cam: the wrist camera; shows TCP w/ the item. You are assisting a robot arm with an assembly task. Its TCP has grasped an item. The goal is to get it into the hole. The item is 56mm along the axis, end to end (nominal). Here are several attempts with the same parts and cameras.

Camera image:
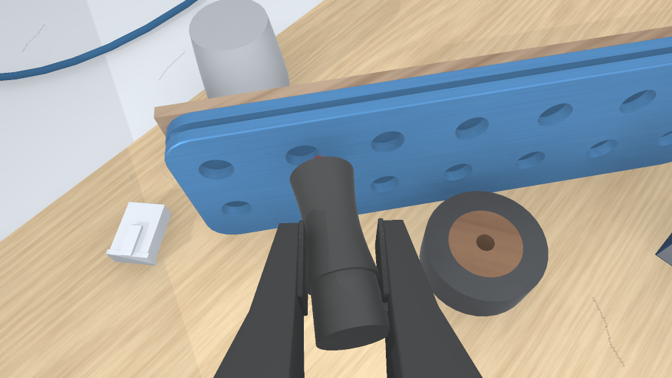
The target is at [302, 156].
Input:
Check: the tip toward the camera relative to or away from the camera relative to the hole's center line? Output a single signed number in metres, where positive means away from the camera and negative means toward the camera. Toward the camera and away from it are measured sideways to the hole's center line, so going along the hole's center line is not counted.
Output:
-0.0005
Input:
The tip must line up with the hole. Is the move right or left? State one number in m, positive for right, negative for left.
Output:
-0.0048
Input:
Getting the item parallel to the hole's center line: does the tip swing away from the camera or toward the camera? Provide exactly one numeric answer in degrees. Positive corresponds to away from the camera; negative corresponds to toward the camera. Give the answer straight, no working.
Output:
-2
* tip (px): [318, 160]
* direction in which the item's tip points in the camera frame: [-0.18, -0.82, 0.54]
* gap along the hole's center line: 0.0028 m

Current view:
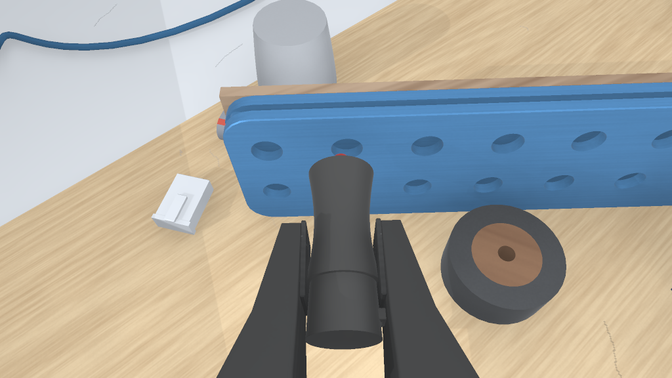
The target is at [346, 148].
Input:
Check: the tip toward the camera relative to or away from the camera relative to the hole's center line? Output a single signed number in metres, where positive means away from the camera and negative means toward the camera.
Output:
-0.0093
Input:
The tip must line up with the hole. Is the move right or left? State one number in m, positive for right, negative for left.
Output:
0.0021
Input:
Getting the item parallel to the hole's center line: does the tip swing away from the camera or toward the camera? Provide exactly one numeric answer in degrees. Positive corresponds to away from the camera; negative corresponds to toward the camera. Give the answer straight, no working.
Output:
0
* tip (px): [340, 157]
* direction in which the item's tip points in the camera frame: [-0.01, -0.84, 0.54]
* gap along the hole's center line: 0.0105 m

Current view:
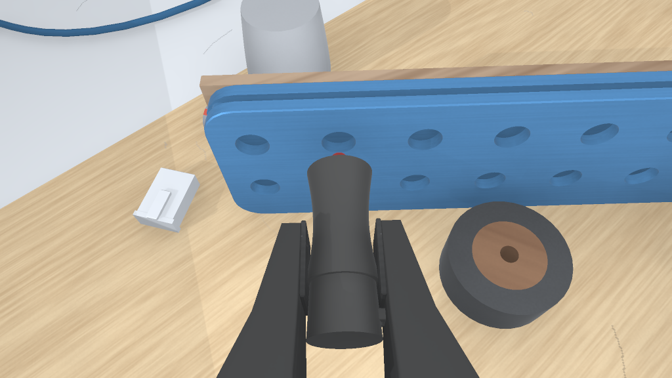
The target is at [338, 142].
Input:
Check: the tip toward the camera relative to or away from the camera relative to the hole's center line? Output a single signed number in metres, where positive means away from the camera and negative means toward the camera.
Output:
0.0000
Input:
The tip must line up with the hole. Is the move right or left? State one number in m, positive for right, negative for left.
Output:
0.0000
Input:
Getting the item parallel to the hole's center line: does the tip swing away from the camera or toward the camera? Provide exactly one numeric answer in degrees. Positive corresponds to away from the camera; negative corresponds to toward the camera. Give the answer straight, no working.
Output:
0
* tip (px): [339, 156]
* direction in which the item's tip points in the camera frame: [-0.02, -0.86, 0.52]
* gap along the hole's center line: 0.0053 m

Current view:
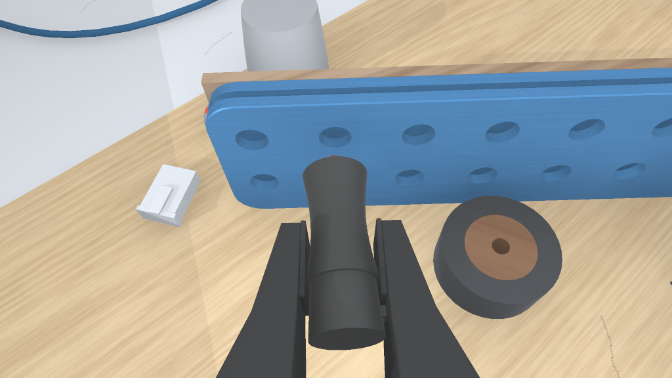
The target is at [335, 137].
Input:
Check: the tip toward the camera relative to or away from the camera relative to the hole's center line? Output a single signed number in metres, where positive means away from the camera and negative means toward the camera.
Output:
-0.0018
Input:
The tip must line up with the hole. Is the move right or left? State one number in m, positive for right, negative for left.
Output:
0.0006
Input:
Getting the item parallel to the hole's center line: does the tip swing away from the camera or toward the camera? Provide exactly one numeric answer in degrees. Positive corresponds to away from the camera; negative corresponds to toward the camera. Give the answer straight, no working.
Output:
-2
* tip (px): [333, 159]
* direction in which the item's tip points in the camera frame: [-0.06, -0.83, 0.56]
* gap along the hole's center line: 0.0102 m

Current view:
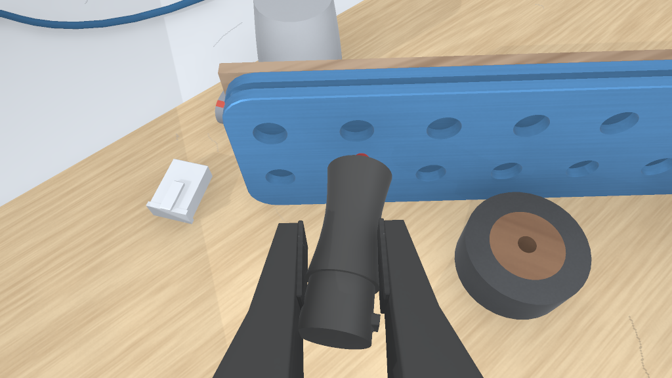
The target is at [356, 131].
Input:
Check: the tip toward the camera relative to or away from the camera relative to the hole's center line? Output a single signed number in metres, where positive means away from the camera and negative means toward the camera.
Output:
0.0026
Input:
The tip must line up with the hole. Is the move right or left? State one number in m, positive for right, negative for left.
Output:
-0.0012
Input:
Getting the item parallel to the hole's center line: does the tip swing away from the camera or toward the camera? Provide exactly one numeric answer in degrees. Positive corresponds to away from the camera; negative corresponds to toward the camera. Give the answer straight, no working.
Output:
-1
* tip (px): [362, 157]
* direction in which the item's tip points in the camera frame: [0.16, -0.84, 0.51]
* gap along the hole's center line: 0.0082 m

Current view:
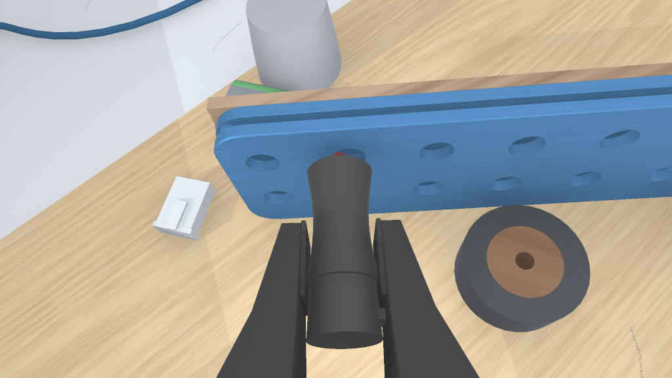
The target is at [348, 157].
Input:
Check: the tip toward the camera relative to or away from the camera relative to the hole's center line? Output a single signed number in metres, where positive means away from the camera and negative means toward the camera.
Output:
-0.0017
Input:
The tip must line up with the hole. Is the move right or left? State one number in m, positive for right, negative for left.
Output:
0.0030
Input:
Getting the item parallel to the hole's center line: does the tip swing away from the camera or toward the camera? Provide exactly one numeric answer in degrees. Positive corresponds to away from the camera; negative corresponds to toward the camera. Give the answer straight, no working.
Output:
-5
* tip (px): [339, 156]
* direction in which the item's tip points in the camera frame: [-0.02, -0.86, 0.52]
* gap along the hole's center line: 0.0003 m

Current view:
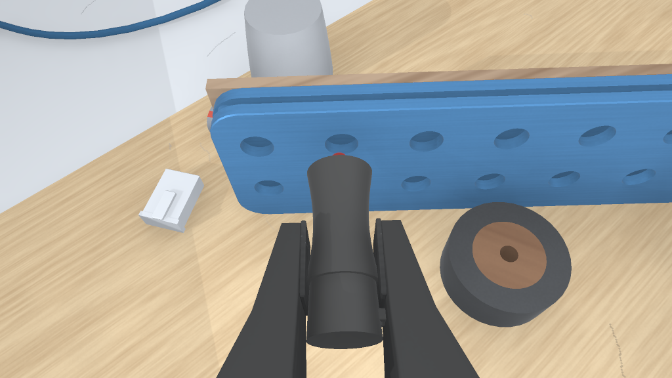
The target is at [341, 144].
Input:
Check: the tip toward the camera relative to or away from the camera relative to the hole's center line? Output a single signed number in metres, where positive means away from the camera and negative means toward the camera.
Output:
-0.0026
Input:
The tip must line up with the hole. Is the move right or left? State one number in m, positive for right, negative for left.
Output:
0.0009
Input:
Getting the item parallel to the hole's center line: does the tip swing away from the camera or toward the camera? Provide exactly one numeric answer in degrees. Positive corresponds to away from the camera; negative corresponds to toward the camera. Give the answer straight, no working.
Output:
0
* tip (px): [339, 156]
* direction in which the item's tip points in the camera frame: [-0.02, -0.85, 0.52]
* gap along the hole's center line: 0.0066 m
